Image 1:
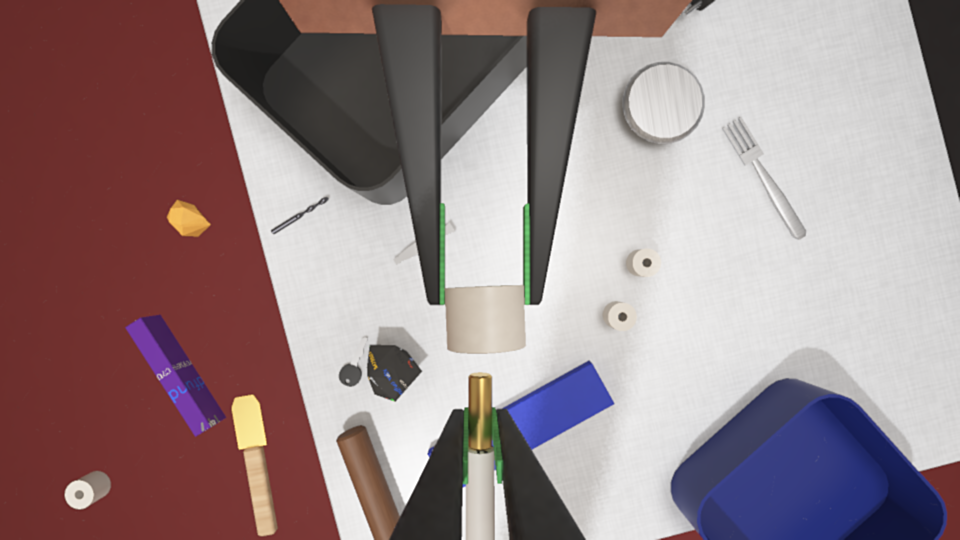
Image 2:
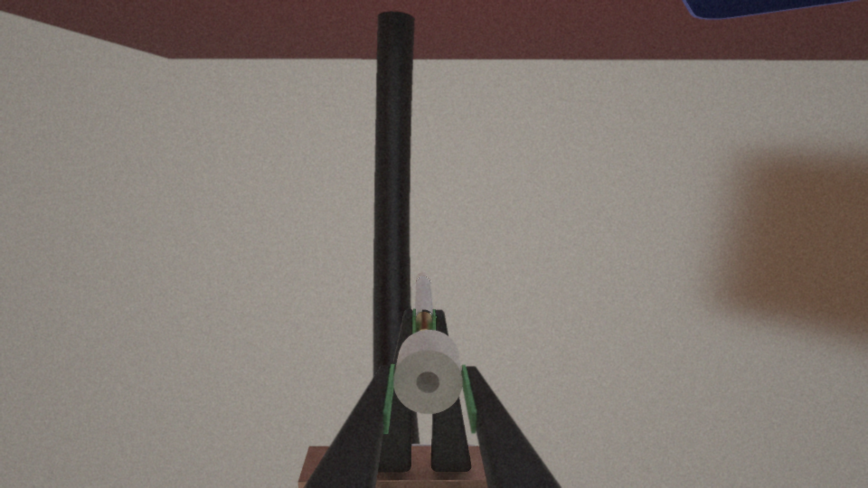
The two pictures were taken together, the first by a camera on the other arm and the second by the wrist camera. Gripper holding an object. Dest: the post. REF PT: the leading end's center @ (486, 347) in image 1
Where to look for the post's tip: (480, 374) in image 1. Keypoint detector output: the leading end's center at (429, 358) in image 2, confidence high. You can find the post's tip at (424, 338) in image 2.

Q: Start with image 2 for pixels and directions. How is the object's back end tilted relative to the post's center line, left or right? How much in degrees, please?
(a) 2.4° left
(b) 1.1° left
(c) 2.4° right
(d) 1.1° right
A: a
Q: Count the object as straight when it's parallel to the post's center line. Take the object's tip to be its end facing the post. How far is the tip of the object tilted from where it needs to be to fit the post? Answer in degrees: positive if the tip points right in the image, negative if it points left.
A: +2.4°
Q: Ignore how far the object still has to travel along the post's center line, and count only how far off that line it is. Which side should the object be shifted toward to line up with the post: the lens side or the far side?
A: the lens side
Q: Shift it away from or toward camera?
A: Toward
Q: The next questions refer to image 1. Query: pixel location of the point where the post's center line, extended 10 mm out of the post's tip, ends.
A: (480, 341)
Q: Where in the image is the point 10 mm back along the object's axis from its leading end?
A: (485, 314)
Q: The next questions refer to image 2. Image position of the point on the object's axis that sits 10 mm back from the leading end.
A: (428, 370)
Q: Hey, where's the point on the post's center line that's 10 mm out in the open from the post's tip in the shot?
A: (424, 349)
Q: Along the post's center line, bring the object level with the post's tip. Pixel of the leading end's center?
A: (428, 348)
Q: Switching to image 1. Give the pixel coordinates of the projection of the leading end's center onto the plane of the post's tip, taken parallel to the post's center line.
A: (486, 377)
